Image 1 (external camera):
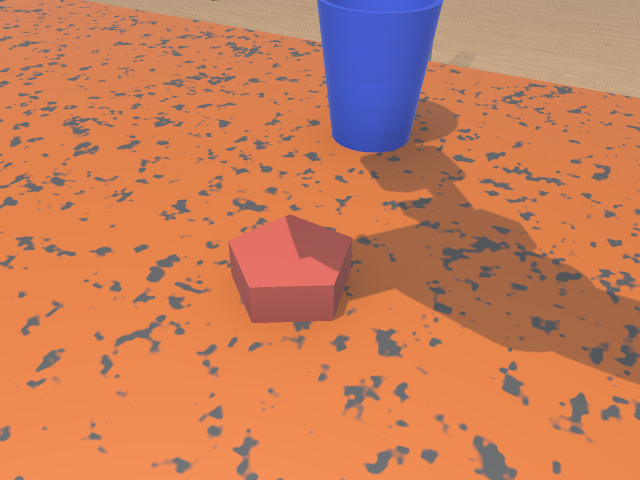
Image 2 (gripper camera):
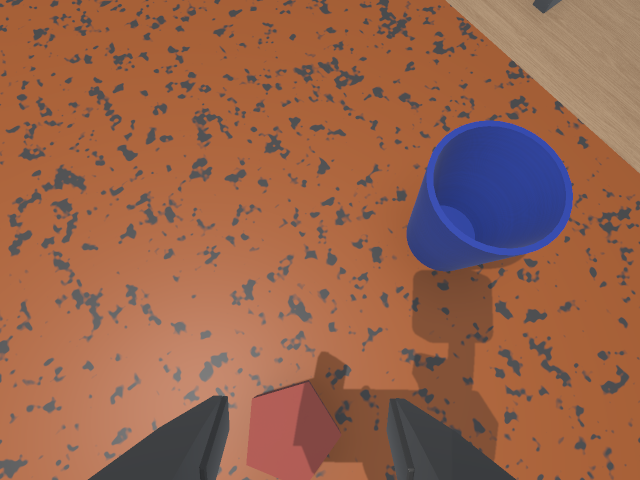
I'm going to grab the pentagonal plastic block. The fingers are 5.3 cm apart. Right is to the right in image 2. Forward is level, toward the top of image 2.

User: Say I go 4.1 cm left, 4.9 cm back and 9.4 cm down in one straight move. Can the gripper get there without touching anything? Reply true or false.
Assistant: true
